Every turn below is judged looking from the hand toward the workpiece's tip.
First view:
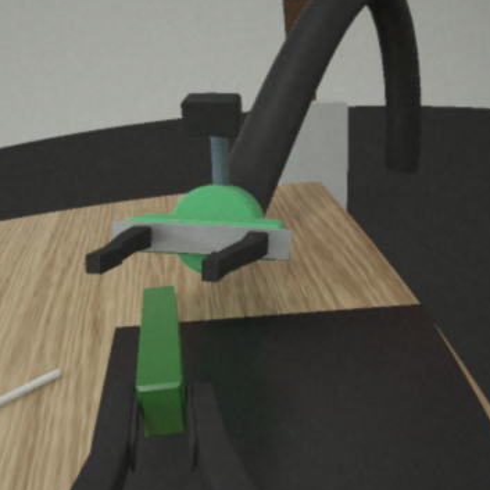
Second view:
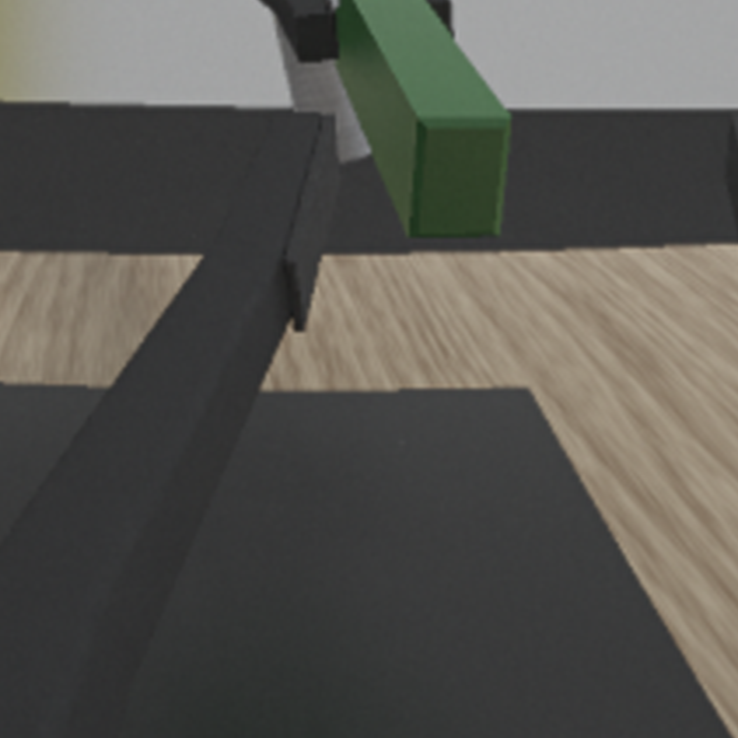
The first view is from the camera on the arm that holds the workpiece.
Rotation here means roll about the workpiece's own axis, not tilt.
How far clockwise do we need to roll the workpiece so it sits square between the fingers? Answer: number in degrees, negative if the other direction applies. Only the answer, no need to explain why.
7
